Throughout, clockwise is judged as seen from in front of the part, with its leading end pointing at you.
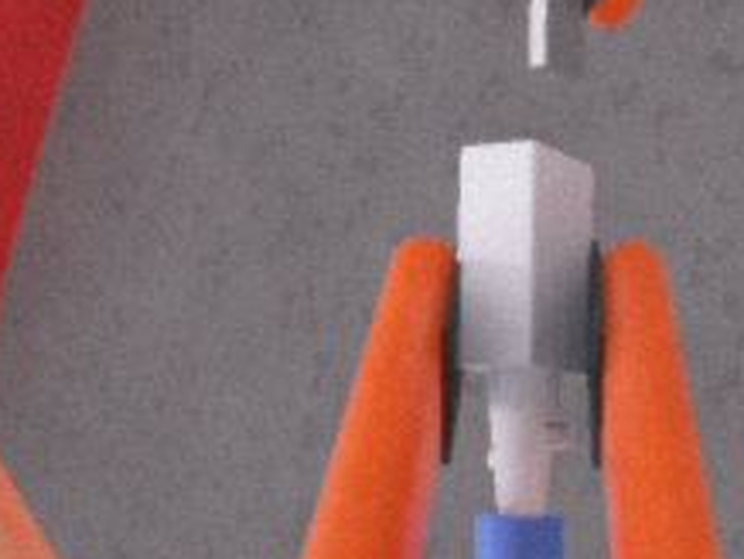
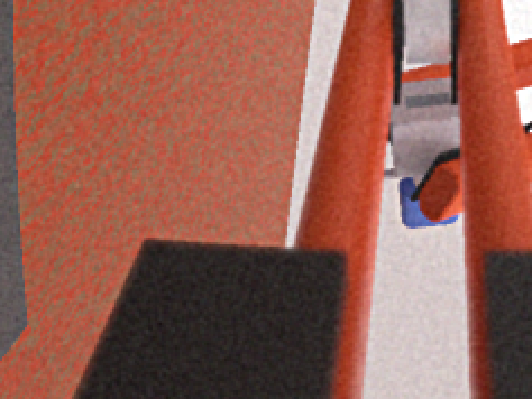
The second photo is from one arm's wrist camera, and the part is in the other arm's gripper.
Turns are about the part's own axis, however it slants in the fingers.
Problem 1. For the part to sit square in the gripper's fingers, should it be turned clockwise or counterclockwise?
Counterclockwise
